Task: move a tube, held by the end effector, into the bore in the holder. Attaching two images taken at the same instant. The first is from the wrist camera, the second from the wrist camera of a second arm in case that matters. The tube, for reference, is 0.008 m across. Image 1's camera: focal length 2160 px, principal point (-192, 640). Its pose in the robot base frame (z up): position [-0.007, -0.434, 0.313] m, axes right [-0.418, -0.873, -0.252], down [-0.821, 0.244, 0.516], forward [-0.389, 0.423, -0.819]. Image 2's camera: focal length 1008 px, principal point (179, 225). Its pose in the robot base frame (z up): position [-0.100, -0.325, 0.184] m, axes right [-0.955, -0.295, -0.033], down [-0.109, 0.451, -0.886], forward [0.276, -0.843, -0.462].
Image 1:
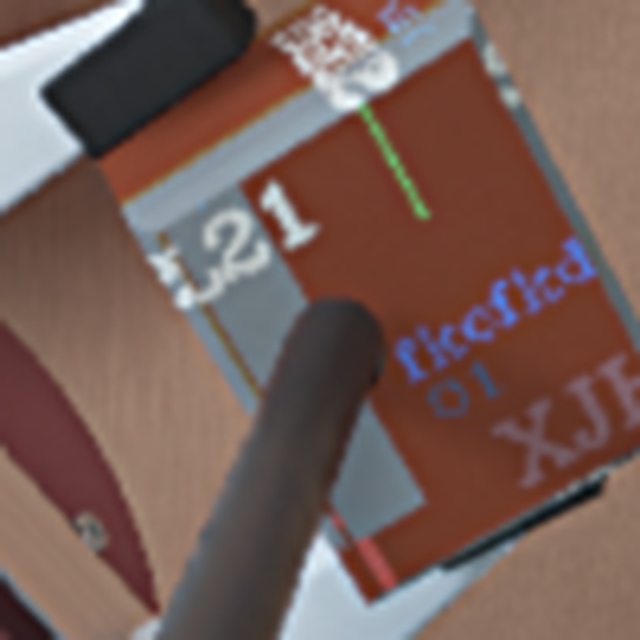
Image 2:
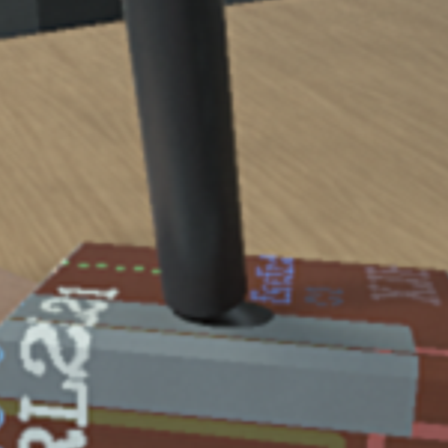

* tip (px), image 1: (336, 339)
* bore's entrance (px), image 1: (332, 357)
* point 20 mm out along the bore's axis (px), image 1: (385, 436)
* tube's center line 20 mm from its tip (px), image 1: (297, 437)
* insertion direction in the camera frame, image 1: [0.01, -0.43, 0.90]
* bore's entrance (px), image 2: (223, 312)
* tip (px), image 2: (205, 291)
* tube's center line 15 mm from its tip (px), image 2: (189, 148)
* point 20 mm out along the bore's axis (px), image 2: (236, 94)
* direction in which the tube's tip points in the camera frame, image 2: [0.10, 0.85, 0.52]
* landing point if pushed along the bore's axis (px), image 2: (204, 307)
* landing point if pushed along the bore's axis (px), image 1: (332, 333)
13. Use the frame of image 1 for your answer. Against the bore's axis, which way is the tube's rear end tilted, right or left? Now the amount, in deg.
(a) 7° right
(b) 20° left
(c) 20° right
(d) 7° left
b
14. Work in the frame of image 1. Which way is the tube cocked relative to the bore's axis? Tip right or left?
right
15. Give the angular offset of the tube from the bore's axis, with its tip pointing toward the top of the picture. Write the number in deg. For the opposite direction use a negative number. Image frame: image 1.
+6
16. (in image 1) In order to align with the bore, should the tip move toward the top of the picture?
no
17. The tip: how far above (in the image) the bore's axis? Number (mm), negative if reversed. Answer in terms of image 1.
+2
